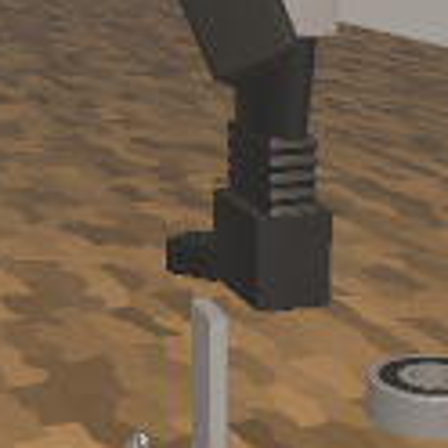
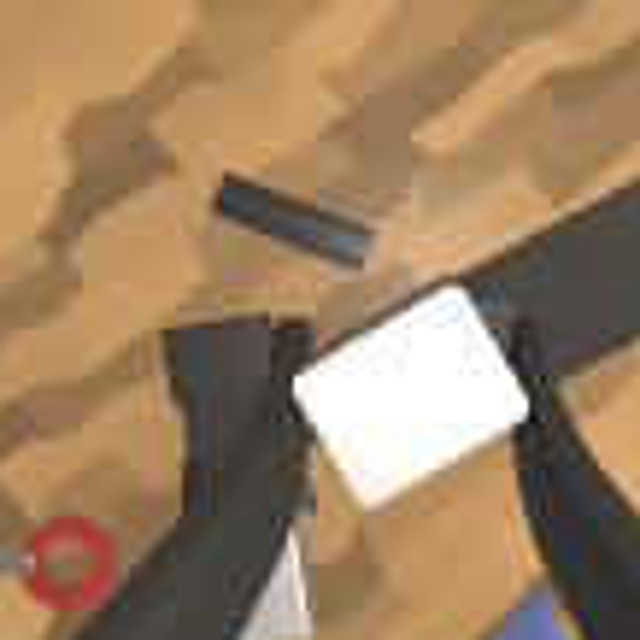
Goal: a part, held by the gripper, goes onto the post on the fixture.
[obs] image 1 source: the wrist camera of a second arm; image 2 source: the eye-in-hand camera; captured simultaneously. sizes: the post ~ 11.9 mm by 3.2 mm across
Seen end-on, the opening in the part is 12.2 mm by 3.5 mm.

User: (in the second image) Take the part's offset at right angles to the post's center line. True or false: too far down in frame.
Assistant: False
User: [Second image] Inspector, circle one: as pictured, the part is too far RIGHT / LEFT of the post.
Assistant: Left
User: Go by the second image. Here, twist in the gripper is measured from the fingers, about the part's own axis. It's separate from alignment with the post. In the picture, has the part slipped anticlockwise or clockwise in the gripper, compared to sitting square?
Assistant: anticlockwise
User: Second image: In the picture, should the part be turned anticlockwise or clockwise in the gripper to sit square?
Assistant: clockwise
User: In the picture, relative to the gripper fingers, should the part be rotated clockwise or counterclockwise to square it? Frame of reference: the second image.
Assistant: It should be rotated clockwise.
